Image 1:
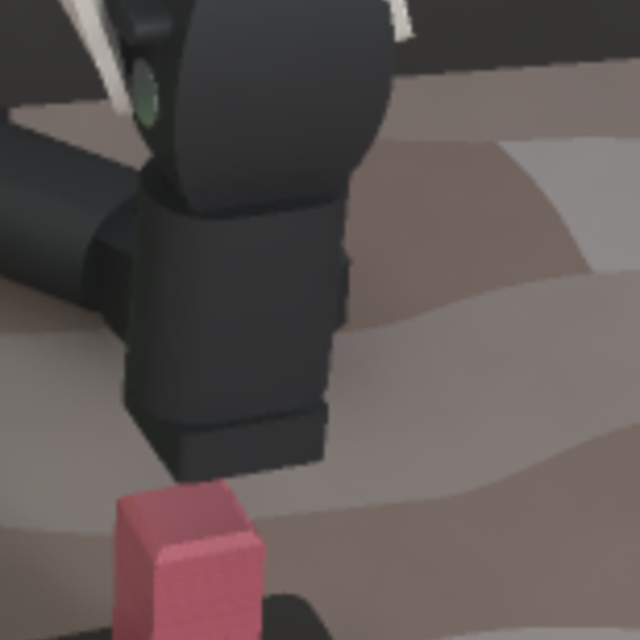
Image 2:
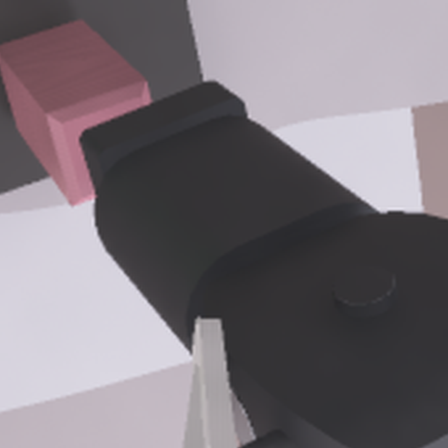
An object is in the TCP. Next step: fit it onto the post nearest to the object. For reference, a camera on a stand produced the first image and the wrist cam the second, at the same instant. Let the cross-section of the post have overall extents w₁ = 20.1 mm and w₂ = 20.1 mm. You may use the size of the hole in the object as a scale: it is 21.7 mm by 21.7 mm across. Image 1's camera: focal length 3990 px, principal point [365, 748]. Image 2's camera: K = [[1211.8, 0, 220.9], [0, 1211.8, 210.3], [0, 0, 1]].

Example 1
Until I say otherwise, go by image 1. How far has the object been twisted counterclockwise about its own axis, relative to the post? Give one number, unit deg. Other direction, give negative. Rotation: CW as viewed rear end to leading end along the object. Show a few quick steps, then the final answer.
Across its leading end, its midline runs from [147, 442] to [295, 418]
Matched to the post, that would run from [146, 441] to [296, 419]
So it's rolled about 2° counterclockwise
Answer: 2
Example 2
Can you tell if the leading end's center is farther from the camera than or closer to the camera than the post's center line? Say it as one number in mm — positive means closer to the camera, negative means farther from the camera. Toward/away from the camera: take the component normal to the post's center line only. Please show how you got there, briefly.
Image 1: leading end at [222, 430], post at [190, 512]
Image 2: leading end at [166, 170], post at [111, 147]
Let g be the gap along the axis, d the offset away from image 1's camera, and s the offset to the right in image 1
s ≈ 4.8 mm
In image 1 it looks 14.0 mm out along the axis: 0.81 g + 0.59 d = 14.0
In image 2 it looks 9.4 mm out along the axis: 0.47 g - 0.62 d + 0.63 s = 9.4
Solving: g = 16.0 mm, d = 1.8 mm
Answer: -1.8
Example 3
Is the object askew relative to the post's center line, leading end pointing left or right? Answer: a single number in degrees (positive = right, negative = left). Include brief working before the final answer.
Leading end at [222, 430]
50 mm back along its center line: [245, 174]
If it were straight, that would be at [233, 176]
The difference has a component of 11.8 px right
At about 6.19 px/mm, that's 11.8 / 6.19 = 1.9 mm
Its rear end leans asin(1.9 / 50) = 2° that way, so its leading end points left
Answer: -2
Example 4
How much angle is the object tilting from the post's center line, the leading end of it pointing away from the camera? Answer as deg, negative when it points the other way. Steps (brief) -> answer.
Leading end at [222, 430]
50 mm back along its center line: [245, 174]
If it were straight, that would be at [233, 176]
The difference has a component of 2.1 px farther from the camera
At about 3.24 px/mm, that's 2.1 / 3.24 = 0.6 mm
Its rear end leans asin(0.6 / 50) = 1° that way, so its leading end points closer to the camera
Answer: -1
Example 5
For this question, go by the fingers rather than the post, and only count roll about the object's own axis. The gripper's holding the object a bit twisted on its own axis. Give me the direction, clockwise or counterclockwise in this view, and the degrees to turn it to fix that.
Clockwise, 19°
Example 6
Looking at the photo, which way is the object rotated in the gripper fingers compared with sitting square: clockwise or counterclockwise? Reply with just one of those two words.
counterclockwise
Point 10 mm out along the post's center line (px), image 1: [192, 464]
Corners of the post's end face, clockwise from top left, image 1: [130, 493], [218, 477], [250, 530], [162, 547]
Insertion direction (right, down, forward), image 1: [-0.06, 0.77, 0.63]
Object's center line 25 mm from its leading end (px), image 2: [224, 226]
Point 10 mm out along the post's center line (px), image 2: [128, 167]
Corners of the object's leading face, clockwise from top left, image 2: [75, 132], [217, 76], [248, 206], [116, 263]
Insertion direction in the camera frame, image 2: [-0.38, -0.40, 0.83]
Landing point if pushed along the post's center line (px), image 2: [137, 139]
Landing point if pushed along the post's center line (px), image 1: [218, 507]
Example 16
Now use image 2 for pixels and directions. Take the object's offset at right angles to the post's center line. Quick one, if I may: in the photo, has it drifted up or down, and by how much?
Up, 0.9 mm
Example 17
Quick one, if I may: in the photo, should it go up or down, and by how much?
Down, 0.9 mm
